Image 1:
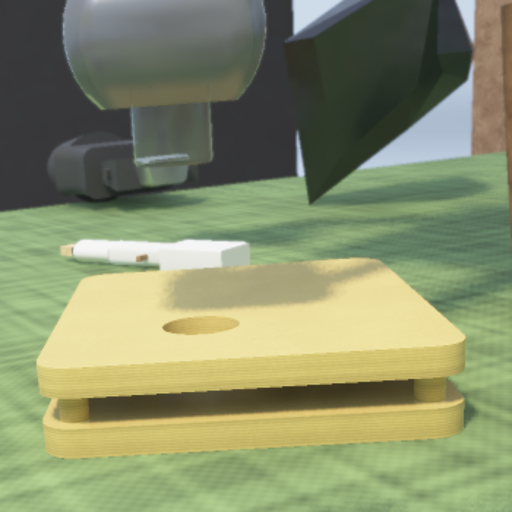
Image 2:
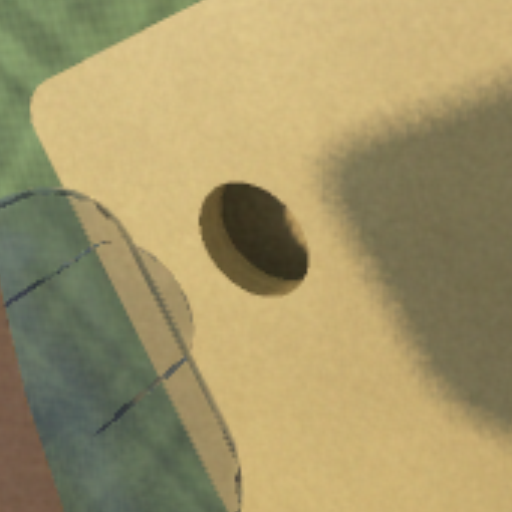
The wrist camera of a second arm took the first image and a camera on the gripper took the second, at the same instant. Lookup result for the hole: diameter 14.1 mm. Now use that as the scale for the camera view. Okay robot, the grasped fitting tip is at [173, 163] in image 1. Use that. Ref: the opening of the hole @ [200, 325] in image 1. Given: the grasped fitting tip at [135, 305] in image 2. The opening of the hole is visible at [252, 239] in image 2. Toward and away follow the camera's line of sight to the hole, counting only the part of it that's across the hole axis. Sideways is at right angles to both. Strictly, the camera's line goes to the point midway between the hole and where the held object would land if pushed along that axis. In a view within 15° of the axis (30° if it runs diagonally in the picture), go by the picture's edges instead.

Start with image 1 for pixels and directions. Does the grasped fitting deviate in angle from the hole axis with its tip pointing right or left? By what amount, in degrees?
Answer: 0.0°

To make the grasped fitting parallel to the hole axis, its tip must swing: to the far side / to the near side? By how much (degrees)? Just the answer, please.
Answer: 0.0°

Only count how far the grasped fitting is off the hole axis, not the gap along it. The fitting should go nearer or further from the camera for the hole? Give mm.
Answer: Nearer, 5.5 mm.

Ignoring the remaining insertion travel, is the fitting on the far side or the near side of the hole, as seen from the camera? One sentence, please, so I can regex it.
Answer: It is on the far side.

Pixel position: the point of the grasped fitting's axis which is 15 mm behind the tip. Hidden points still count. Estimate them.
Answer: [168, 75]

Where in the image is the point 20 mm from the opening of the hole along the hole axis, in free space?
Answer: [194, 214]

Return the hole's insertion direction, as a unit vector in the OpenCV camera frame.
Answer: [0.07, 0.95, 0.29]

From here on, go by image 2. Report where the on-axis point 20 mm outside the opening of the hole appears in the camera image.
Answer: [158, 309]

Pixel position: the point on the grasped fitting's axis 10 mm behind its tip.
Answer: [75, 348]

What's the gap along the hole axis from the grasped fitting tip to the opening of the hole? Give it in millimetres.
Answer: 28.5 mm

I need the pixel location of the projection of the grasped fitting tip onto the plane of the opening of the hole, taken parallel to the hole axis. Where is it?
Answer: [274, 203]

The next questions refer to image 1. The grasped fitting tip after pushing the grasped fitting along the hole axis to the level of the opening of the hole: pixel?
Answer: [183, 319]
